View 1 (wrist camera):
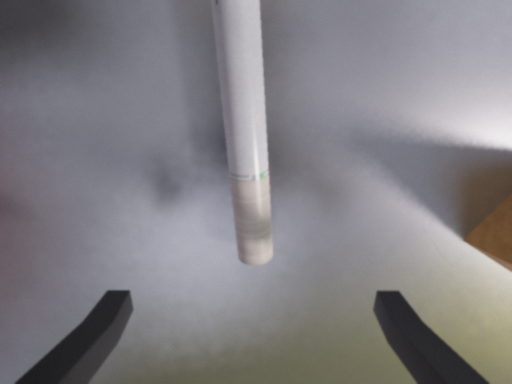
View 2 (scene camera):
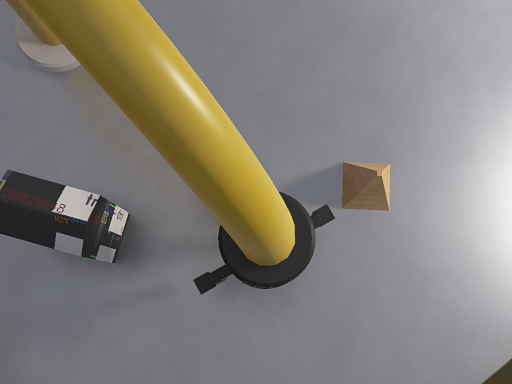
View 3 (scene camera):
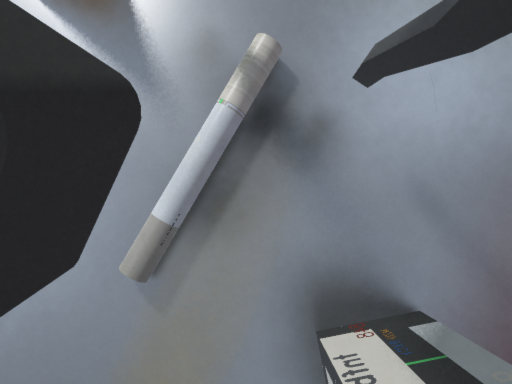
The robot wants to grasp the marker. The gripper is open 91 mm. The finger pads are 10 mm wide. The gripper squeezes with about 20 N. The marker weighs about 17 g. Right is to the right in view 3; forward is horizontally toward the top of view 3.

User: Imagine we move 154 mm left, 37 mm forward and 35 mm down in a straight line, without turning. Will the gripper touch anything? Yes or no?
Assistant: Yes
